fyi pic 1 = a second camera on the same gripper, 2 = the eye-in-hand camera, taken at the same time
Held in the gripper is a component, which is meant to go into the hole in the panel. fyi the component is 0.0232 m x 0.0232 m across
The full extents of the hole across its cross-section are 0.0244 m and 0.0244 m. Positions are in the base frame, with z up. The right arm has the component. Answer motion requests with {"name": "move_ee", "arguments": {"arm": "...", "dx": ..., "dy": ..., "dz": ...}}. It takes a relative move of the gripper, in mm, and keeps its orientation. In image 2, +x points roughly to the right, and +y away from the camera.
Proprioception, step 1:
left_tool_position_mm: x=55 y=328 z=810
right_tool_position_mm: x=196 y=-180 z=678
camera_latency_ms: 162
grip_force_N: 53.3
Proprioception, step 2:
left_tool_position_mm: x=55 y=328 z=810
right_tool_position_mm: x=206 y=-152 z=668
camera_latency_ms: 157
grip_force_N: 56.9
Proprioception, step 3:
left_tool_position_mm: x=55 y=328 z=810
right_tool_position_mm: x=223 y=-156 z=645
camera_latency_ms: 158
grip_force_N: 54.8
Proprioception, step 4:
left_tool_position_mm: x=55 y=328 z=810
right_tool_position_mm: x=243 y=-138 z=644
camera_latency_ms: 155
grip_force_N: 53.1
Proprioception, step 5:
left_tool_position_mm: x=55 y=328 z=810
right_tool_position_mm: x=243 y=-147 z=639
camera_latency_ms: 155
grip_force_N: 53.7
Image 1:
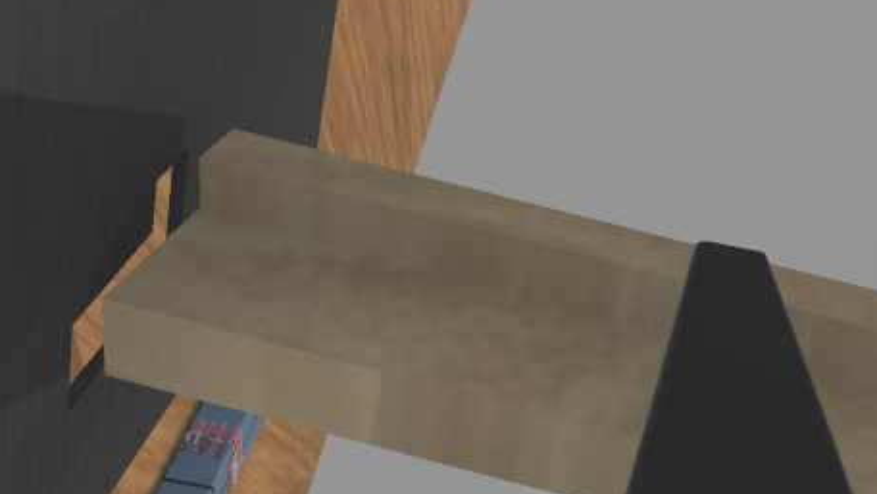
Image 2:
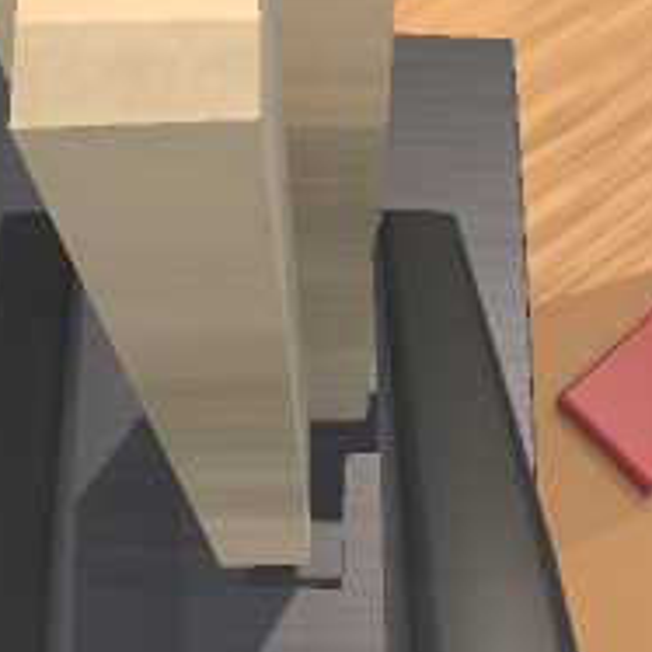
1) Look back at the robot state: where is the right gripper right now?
x=243 y=-147 z=639

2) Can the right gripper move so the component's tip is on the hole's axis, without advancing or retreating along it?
{"name": "move_ee", "arguments": {"arm": "right", "dx": 4, "dy": -1, "dz": 0}}

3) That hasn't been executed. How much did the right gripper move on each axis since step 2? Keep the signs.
x=37 y=5 z=-29

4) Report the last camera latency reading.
155 ms
